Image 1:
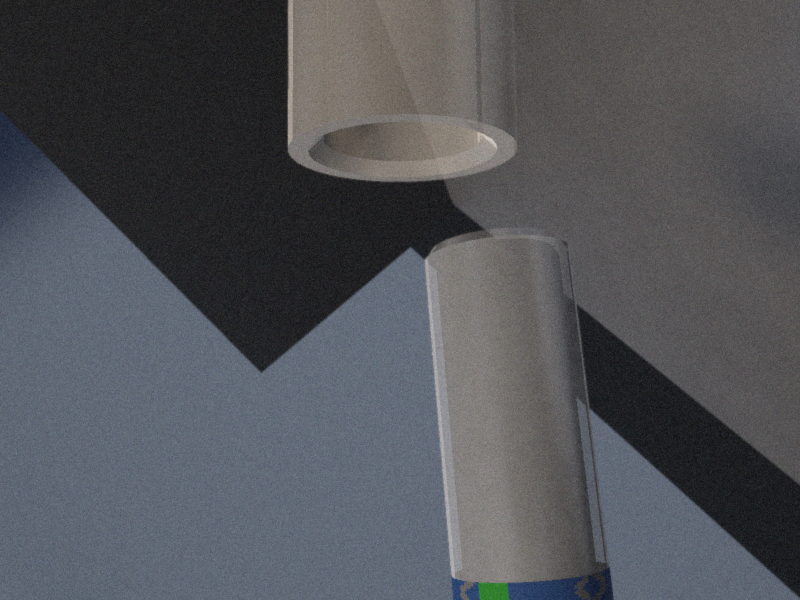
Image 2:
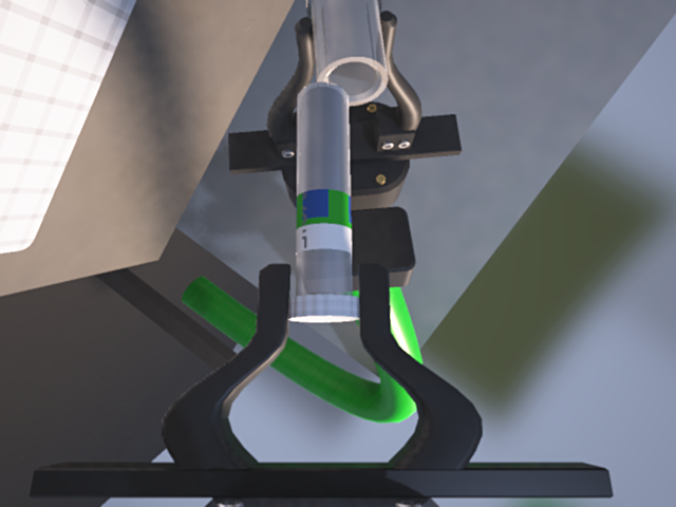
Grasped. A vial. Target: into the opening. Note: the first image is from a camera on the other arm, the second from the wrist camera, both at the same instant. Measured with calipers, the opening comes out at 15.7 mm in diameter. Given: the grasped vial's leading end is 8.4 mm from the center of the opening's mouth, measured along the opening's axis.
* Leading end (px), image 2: [322, 95]
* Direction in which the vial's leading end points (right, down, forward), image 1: [-0.08, -0.98, 0.20]
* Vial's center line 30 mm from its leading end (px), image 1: [526, 546]
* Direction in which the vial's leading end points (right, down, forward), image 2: [-0.01, -0.97, 0.23]
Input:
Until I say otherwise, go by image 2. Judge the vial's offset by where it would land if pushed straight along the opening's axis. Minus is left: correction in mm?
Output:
9.3 mm
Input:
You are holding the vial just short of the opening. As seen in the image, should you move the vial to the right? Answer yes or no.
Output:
Yes
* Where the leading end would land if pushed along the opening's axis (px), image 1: [493, 167]
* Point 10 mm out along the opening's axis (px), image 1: [403, 253]
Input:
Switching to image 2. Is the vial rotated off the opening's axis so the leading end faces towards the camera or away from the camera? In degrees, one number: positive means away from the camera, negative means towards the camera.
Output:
-5
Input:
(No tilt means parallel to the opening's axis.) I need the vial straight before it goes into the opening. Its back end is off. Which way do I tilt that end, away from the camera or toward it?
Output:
Toward the camera.
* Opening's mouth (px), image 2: [352, 83]
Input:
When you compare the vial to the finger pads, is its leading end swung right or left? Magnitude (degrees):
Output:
Left, 1°
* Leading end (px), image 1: [495, 246]
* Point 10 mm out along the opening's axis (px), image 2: [355, 110]
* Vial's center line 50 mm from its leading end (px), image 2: [324, 261]
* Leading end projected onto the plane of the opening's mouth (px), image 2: [321, 72]
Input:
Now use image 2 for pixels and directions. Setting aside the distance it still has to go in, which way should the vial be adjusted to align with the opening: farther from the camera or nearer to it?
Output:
Farther
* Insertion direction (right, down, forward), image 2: [-0.08, -0.94, 0.32]
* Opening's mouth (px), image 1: [402, 152]
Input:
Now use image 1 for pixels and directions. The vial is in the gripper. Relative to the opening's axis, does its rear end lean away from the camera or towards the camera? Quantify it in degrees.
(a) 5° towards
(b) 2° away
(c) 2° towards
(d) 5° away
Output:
a
